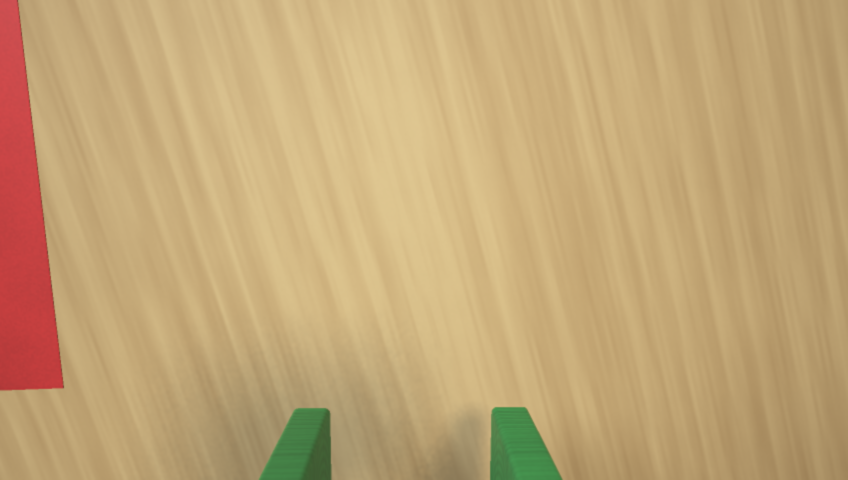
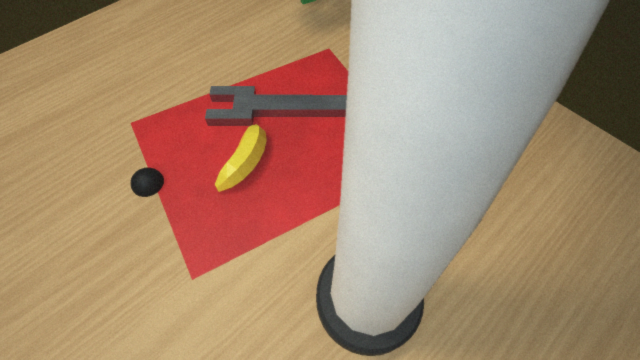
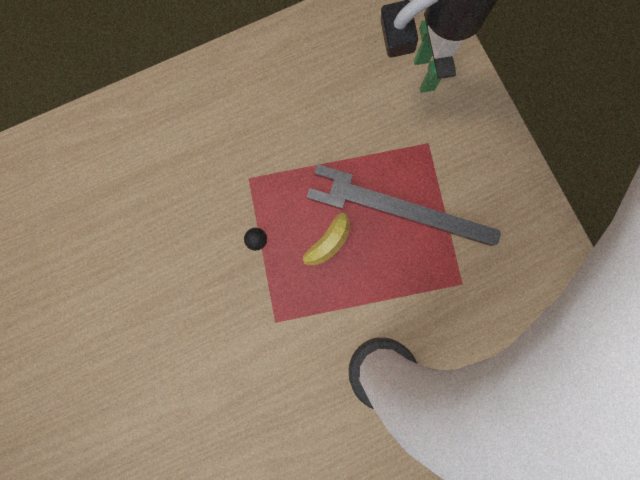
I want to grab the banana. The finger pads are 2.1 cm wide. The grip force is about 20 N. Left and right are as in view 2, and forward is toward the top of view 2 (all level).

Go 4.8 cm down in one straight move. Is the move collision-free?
No.
